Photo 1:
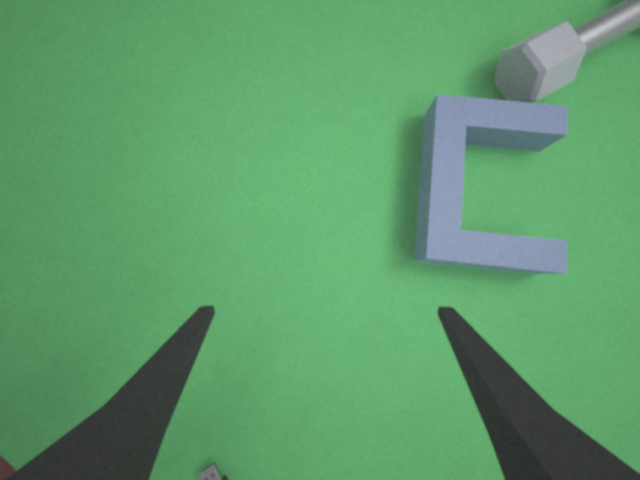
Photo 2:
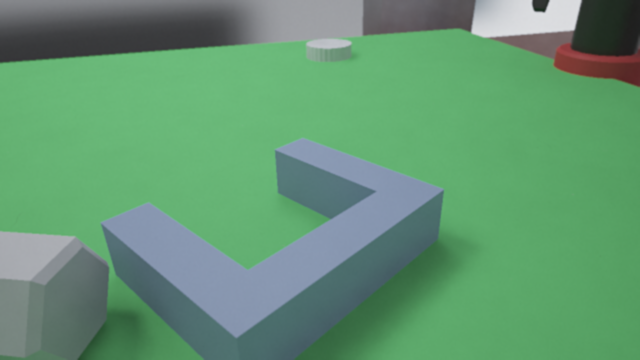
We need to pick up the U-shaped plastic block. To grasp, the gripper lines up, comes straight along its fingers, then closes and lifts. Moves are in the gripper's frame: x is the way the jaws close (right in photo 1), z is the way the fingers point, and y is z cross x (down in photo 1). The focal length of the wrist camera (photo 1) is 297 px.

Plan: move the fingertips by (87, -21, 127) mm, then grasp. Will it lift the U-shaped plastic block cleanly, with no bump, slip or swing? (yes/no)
yes

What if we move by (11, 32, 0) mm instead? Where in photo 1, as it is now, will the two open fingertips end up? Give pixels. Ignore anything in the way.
(249, 361) and (450, 362)

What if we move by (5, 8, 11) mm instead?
(236, 306) and (437, 307)

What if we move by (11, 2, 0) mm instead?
(240, 313) and (462, 313)

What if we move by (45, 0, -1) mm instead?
(319, 310) and (546, 311)
